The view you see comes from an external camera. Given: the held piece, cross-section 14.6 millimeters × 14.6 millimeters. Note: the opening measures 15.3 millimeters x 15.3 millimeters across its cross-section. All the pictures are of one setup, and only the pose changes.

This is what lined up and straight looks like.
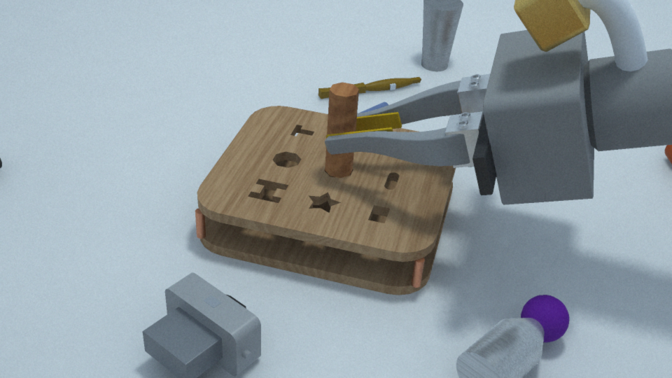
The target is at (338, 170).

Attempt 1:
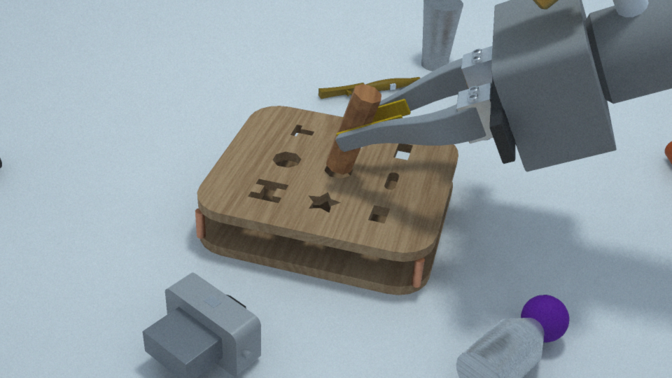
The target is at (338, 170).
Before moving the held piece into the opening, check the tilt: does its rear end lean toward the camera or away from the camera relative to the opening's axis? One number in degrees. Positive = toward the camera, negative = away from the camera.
6.3
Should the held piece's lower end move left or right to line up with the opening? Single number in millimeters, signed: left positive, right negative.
-0.1
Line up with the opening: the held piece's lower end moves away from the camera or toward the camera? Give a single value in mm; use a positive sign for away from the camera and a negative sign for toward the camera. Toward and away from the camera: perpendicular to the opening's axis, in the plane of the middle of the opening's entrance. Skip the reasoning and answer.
0.0
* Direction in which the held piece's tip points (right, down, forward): [-0.29, 0.70, 0.66]

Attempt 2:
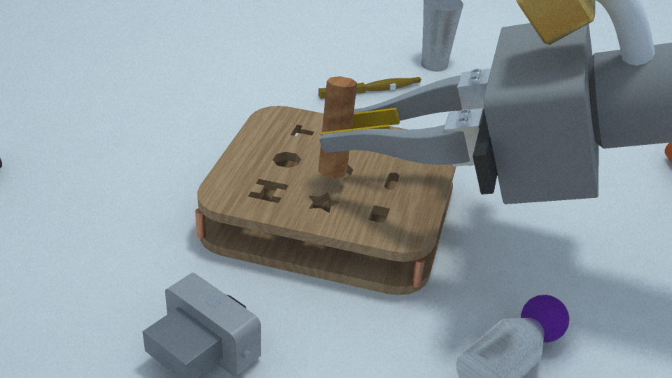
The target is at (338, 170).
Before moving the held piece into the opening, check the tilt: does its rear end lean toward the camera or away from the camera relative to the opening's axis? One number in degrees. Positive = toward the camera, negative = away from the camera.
-8.7
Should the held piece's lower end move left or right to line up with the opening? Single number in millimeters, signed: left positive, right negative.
-3.3
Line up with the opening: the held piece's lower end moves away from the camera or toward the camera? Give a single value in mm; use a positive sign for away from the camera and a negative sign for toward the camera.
14.8
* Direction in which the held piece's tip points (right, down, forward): [-0.09, 0.88, 0.46]

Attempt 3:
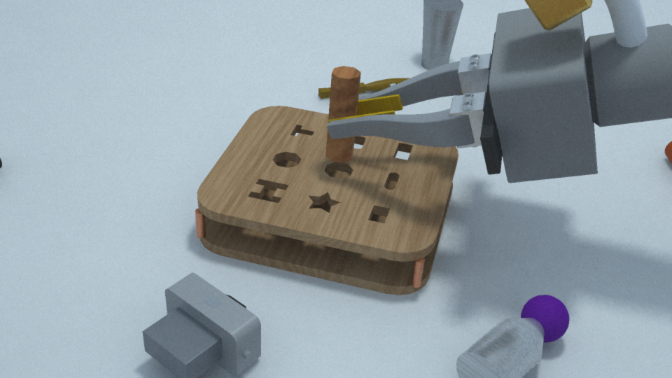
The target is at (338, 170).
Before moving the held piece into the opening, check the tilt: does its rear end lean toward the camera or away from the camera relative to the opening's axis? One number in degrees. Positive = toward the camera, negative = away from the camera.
-2.5
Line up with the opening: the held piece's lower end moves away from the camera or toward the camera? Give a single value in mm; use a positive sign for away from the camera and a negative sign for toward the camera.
-5.2
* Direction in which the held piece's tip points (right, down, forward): [-0.07, 0.83, 0.56]

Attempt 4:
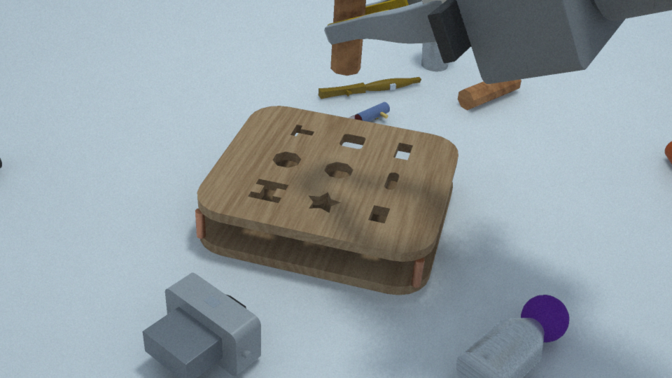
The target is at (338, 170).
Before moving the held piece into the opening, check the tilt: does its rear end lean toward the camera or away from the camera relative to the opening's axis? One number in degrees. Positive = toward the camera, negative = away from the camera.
0.0
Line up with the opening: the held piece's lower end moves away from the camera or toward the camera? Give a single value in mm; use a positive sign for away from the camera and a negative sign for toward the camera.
-3.5
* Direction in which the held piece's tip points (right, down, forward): [-0.05, 0.80, 0.59]

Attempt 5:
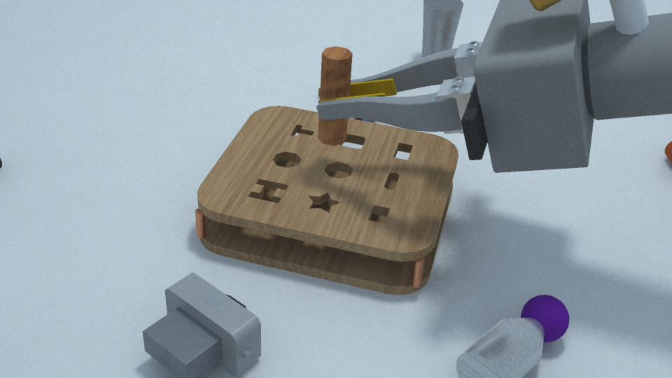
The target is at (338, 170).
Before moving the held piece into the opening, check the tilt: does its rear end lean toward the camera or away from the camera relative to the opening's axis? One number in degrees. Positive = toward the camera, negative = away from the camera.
-0.1
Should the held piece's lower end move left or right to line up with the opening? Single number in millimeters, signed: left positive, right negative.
-4.8
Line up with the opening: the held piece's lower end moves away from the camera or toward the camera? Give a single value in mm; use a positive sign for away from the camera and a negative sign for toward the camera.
-1.6
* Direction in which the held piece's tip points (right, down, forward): [-0.05, 0.81, 0.59]

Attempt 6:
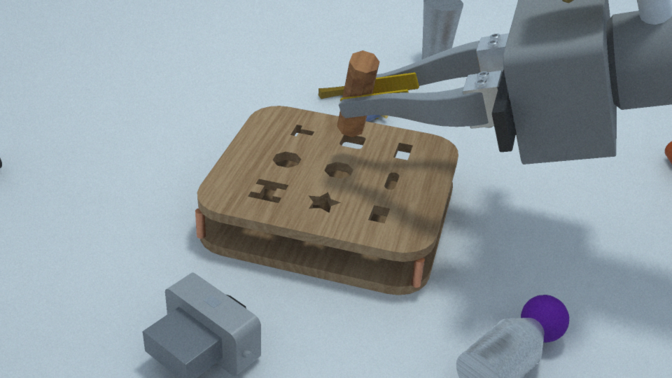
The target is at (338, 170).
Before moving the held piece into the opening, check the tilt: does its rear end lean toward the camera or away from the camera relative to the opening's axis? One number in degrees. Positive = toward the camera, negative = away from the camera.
18.2
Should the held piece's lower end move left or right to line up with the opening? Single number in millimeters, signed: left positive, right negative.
5.0
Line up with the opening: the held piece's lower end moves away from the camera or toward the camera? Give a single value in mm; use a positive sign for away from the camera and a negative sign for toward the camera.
-12.5
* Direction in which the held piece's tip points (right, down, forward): [-0.12, 0.57, 0.81]

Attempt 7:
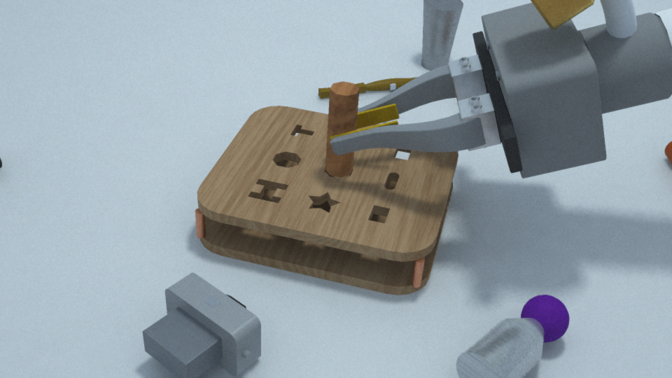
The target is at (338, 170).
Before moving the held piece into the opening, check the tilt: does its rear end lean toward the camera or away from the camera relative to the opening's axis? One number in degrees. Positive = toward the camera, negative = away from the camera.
-0.5
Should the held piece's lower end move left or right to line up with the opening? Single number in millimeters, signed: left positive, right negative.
0.1
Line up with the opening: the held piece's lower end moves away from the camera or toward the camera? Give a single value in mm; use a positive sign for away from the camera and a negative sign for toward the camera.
0.0
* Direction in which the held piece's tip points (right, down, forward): [-0.06, 0.81, 0.58]
